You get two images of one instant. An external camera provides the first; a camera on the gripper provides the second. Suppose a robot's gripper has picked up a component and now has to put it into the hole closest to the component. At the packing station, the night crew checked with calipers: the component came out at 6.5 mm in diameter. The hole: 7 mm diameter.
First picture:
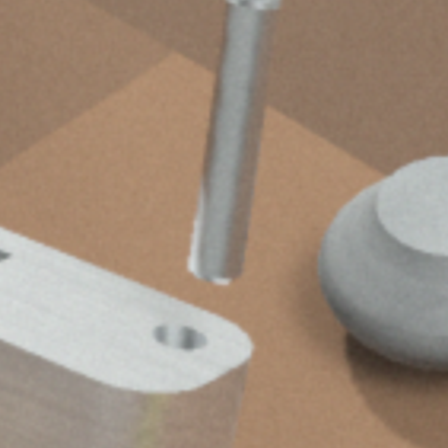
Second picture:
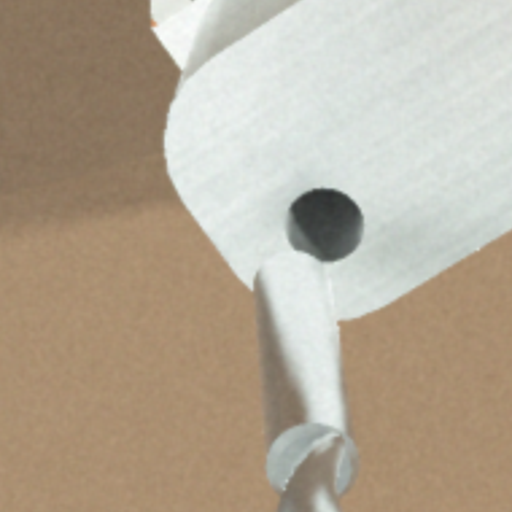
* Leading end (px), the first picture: (214, 275)
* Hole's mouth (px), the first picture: (179, 337)
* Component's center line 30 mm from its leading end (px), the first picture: (248, 34)
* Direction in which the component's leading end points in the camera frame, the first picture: [-0.16, 0.96, 0.24]
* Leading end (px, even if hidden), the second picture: (291, 284)
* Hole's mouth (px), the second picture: (324, 225)
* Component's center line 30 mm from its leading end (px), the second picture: (310, 440)
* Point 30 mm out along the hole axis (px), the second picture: (312, 364)
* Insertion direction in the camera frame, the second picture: [0.05, -0.37, 0.93]
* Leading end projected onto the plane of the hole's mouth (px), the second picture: (296, 245)
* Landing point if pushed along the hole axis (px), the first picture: (201, 345)
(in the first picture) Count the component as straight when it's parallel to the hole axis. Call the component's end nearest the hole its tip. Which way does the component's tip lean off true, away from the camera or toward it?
Toward
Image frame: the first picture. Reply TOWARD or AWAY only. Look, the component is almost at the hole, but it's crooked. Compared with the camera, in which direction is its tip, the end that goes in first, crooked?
TOWARD
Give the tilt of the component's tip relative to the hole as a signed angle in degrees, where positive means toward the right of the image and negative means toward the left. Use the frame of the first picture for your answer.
+2°
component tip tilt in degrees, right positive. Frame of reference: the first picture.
2
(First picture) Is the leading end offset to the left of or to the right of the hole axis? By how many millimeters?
Right, 3 mm
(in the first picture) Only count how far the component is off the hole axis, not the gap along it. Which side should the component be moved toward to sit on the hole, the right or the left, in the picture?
left
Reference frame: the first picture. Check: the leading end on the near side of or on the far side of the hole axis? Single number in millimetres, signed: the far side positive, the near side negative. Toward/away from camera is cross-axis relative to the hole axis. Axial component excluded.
-1
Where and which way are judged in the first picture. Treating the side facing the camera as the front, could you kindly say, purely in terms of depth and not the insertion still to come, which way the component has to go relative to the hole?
Toward the back
